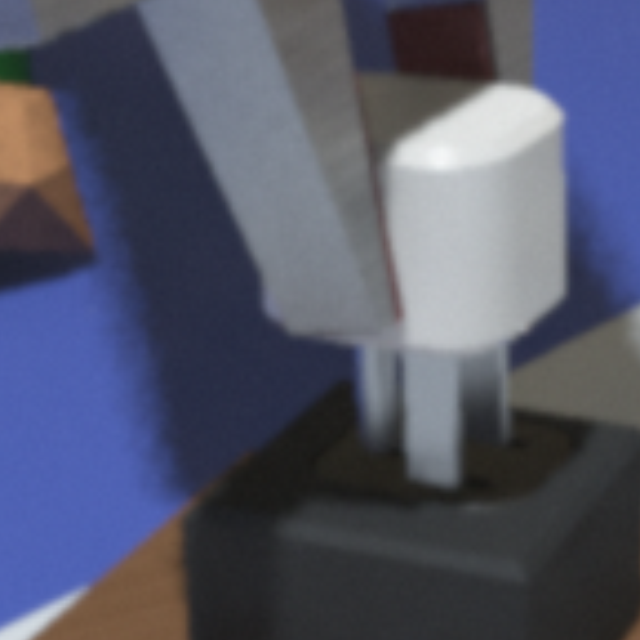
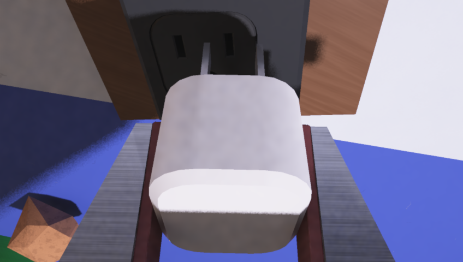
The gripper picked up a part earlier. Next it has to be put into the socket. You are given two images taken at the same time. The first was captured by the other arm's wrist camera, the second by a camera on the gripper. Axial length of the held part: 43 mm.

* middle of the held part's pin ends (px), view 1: (422, 455)
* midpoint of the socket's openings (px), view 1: (444, 453)
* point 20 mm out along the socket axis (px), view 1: (443, 302)
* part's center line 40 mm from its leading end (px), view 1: (408, 135)
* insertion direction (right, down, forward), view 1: [0.01, 0.88, 0.48]
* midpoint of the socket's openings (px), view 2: (206, 62)
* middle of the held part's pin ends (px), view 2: (232, 68)
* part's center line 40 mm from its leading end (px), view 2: (229, 210)
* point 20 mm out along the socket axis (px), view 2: (200, 117)
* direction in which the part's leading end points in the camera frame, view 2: [0.02, -0.78, 0.62]
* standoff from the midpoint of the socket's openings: 3 mm
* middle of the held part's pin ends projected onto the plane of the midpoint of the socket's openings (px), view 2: (233, 61)
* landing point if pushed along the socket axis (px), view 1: (422, 475)
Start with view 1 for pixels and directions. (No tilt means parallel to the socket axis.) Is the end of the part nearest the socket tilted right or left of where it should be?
right
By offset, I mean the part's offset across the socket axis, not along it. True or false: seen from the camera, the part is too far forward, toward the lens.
True
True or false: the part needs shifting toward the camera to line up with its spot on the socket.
False
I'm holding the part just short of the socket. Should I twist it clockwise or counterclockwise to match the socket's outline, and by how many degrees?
Counterclockwise, 5 degrees.
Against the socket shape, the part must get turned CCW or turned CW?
CCW
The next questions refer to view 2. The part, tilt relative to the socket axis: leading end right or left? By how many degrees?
left, 1°
